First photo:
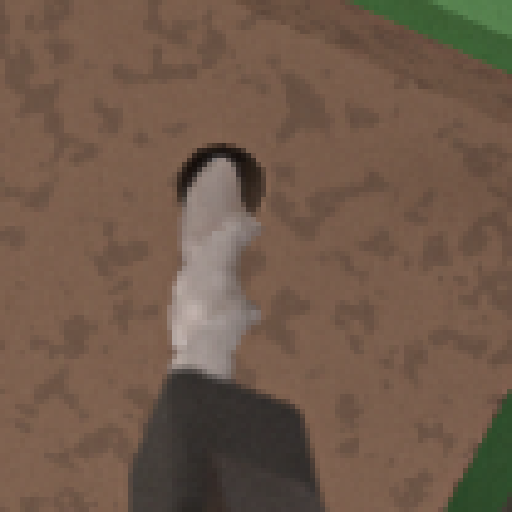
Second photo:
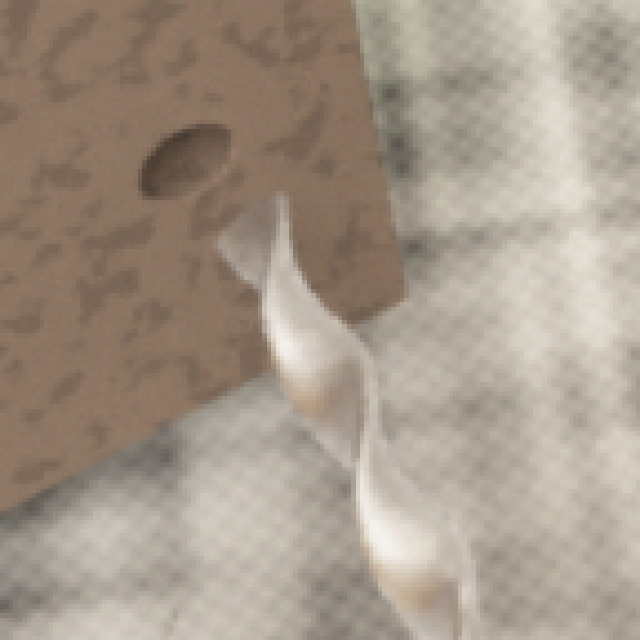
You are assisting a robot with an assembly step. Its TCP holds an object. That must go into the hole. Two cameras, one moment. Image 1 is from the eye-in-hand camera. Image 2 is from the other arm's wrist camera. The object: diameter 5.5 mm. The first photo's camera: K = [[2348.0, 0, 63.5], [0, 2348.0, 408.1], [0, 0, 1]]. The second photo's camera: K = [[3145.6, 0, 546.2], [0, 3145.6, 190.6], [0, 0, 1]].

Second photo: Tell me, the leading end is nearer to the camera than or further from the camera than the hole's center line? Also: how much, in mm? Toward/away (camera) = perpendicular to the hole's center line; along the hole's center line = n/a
Nearer, 0.3 mm

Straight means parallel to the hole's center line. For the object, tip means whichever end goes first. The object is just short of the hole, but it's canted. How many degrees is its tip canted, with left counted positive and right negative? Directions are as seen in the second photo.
-6°

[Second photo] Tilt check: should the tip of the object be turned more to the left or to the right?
left

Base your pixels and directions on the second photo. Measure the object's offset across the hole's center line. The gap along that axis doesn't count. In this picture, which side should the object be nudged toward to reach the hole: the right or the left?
It should be nudged toward the left.
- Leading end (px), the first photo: [223, 194]
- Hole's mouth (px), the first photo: [221, 187]
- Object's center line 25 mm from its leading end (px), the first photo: [213, 347]
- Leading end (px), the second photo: [251, 221]
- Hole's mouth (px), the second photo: [187, 163]
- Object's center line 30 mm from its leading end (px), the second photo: [450, 618]
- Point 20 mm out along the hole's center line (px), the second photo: [342, 396]
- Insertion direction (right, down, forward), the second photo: [-0.51, -0.68, 0.53]
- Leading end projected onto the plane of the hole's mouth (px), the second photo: [203, 150]
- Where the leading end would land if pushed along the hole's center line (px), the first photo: [222, 170]
